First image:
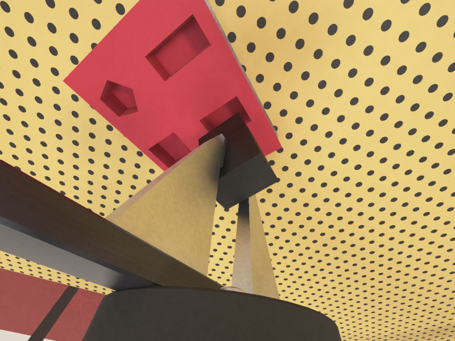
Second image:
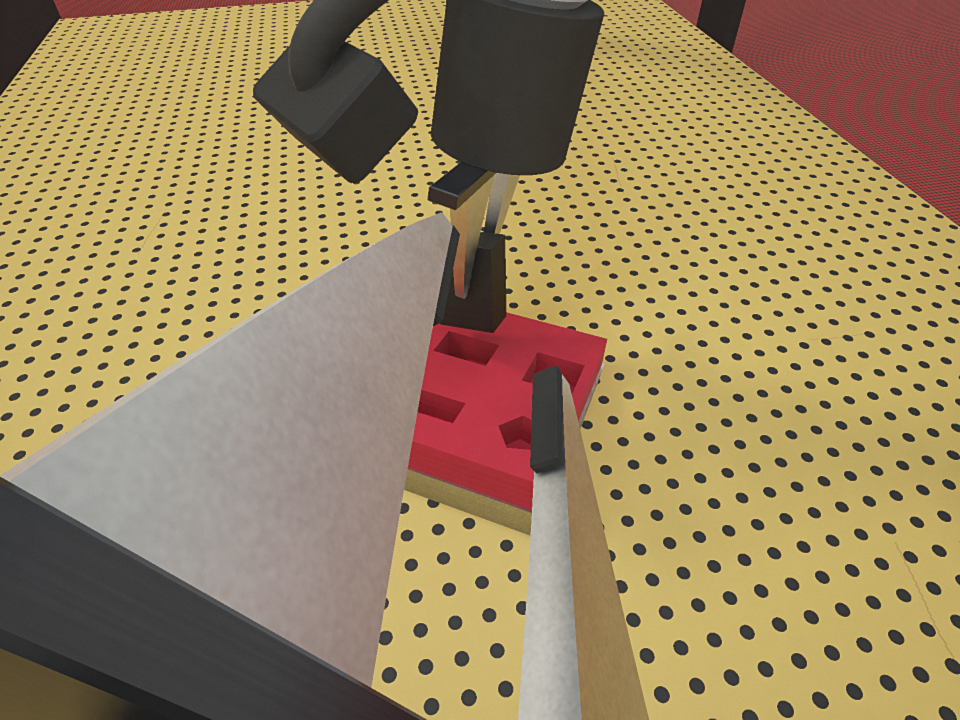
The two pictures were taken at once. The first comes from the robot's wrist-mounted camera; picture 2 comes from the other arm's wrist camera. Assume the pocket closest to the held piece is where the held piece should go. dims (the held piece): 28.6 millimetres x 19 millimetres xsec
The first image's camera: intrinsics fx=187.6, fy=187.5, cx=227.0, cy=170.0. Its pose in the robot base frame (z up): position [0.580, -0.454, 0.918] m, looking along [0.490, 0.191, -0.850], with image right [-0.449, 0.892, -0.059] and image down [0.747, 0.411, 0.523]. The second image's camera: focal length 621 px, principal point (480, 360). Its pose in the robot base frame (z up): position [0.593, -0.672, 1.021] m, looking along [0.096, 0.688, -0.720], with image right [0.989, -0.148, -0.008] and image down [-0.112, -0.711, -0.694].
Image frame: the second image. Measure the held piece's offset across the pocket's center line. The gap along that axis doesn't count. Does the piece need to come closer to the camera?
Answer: Yes.

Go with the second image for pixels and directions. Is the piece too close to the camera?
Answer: No.

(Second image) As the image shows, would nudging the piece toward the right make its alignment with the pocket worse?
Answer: Yes

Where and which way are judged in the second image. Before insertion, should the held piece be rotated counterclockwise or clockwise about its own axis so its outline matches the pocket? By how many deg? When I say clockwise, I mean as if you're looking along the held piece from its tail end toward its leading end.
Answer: 0 degrees

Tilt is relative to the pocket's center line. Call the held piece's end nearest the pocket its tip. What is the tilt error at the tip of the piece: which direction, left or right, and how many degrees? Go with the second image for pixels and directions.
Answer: Right, 5°

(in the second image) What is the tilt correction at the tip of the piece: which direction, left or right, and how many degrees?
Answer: Left, 5°

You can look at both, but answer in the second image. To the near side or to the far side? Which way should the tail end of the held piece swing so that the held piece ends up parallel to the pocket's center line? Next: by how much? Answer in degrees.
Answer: near side, 6 degrees

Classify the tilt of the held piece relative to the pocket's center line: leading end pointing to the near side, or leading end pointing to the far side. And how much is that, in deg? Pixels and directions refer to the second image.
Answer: near side, 6 degrees
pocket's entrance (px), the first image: (225, 120)
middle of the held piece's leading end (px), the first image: (226, 137)
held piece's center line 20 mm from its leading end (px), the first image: (232, 155)
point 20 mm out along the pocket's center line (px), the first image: (226, 135)
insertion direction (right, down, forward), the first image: [-0.02, -0.63, 0.78]
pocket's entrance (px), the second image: (466, 347)
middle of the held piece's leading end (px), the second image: (473, 320)
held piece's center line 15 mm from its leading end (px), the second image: (472, 293)
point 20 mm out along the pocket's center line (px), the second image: (468, 315)
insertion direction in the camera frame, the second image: [-0.05, 0.79, 0.61]
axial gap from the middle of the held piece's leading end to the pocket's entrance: 15.8 mm
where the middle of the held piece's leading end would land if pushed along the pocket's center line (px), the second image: (472, 345)
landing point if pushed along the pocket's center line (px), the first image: (225, 125)
